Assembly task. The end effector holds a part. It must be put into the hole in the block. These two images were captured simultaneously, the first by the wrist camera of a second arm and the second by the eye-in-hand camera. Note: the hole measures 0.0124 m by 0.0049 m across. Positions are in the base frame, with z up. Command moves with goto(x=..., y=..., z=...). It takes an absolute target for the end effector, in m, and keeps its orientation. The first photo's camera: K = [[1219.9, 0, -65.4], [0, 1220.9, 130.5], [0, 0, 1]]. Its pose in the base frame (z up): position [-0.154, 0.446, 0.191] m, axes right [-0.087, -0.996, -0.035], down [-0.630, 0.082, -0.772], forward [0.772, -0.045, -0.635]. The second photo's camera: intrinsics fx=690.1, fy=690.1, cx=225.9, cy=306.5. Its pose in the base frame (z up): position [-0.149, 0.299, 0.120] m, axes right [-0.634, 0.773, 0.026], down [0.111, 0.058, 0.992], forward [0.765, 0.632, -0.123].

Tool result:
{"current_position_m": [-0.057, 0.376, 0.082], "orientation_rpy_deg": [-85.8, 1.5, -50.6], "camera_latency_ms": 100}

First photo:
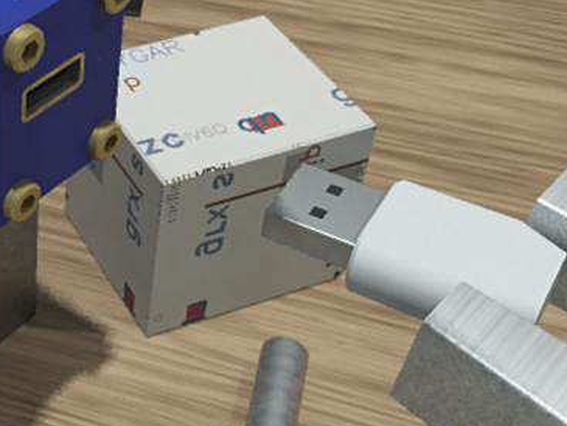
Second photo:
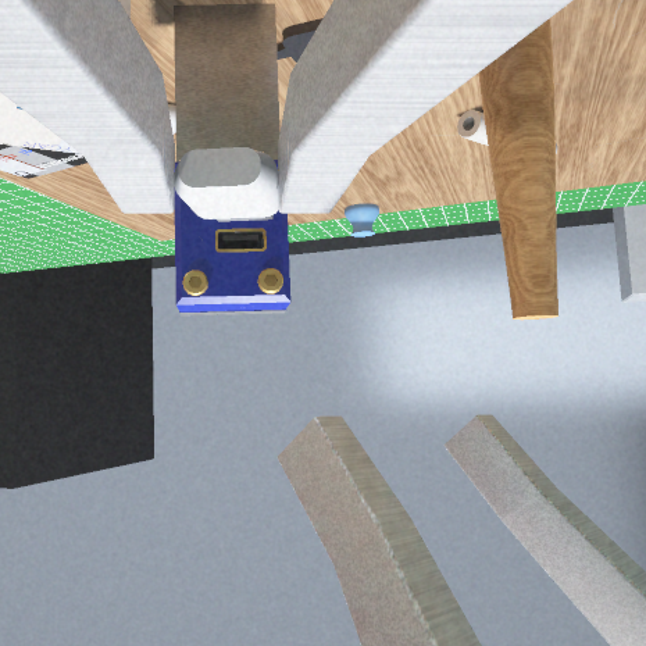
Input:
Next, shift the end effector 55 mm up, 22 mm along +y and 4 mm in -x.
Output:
goto(x=-0.061, y=0.398, z=0.137)
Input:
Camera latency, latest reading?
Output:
100 ms
